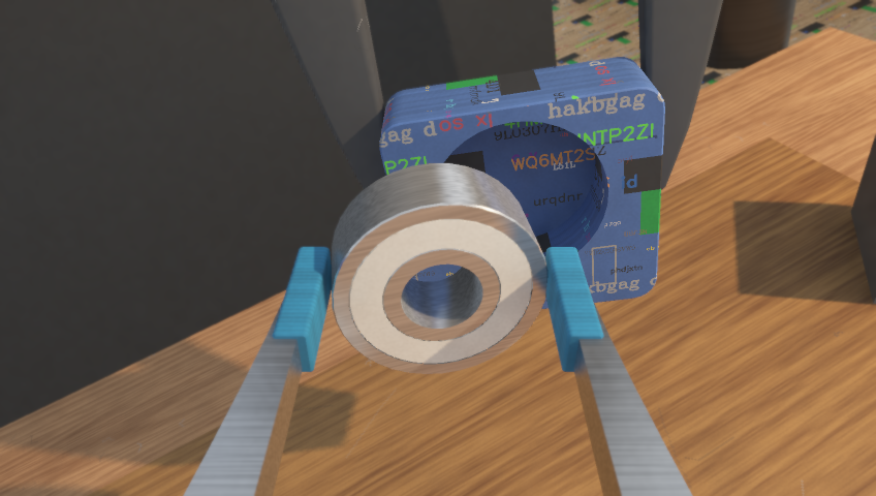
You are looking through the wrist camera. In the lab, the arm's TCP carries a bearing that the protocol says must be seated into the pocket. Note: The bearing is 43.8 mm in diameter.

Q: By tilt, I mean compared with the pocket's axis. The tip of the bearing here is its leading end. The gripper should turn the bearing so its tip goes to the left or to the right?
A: So the tip goes to the right.

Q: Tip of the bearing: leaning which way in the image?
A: Left

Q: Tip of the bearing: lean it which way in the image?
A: Right

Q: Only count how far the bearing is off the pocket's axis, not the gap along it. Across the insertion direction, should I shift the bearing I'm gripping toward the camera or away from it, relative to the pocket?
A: I should shift it away from the camera.

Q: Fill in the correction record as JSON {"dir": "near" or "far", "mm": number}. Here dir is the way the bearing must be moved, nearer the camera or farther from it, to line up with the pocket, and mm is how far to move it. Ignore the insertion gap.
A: {"dir": "far", "mm": 2.8}

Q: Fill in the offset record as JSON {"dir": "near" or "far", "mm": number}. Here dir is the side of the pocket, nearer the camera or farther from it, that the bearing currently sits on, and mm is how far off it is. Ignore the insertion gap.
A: {"dir": "near", "mm": 2.8}

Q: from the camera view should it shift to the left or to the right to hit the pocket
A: to the right

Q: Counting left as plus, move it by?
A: -21.3 mm
